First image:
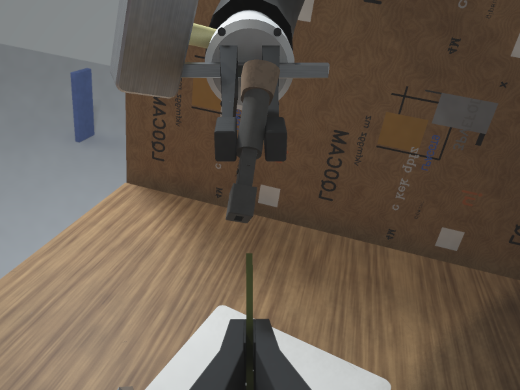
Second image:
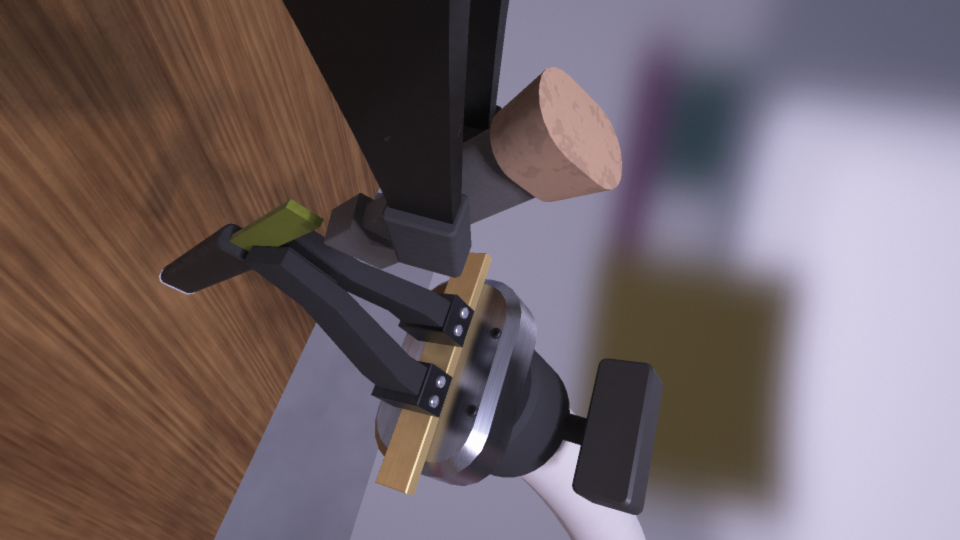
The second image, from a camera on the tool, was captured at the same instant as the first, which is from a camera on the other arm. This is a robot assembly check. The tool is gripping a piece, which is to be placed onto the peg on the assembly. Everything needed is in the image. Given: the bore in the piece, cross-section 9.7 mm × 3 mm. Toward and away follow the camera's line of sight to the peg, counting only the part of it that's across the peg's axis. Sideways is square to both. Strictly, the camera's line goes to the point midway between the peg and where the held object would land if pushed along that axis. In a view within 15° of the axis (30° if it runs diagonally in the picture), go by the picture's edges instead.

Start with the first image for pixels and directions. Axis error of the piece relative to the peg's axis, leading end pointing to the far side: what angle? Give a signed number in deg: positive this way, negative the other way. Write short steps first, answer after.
Leading end at [238, 218]
50 mm back along its center line: [256, 99]
If it were straight, that would be at [239, 100]
The difference has a component of 2.4 px to the near side
At about 1.22 px/mm, that's 2.4 / 1.22 = 2.0 mm
Its tail end leans asin(2.0 / 50) = 2° that way, so its leading end points to the far side
Answer: +2
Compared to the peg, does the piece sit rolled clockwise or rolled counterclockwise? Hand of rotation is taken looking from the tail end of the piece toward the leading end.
counterclockwise
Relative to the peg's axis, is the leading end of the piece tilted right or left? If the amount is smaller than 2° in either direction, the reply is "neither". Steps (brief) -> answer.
Leading end at [238, 218]
50 mm back along its center line: [256, 99]
If it were straight, that would be at [239, 100]
The difference has a component of 17.4 px right
At about 2.44 px/mm, that's 17.4 / 2.44 = 7.1 mm
Its tail end leans asin(7.1 / 50) = 8° that way, so its leading end points left
Answer: left
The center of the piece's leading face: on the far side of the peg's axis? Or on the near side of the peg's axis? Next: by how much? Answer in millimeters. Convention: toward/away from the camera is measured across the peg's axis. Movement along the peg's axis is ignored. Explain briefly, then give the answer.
The first image: leading end at [238, 218], peg at [249, 255]
The second image: leading end at [357, 240], peg at [305, 213]
Let g be the gap along the axis, d the offset away from the first image's camera, and s the offset to the right in the first image
s ≈ -4.1 mm
In the first image it looks 13.7 mm out along the axis: 0.99 g - 0.15 d = 13.7
In the second image it looks 10.6 mm across the axis (down is positive): -0.85 d - 0.52 s = 10.6
Solving: g = 12.3 mm, d = -10.0 mm
Answer: 10.0 mm to the near side
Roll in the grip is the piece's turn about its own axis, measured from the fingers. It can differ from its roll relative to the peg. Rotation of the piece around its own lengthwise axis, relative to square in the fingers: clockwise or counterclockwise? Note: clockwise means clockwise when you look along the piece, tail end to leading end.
counterclockwise
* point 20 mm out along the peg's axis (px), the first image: [249, 205]
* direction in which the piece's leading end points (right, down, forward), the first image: [-0.13, 0.96, -0.25]
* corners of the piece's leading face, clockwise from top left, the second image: [331, 208], [388, 236], [381, 270], [322, 243]
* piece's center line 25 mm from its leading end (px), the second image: [427, 206]
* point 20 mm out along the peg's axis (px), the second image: [342, 194]
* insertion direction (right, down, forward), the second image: [-0.65, 0.12, 0.75]
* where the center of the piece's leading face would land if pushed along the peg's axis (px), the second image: [334, 248]
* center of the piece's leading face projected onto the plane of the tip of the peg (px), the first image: [238, 251]
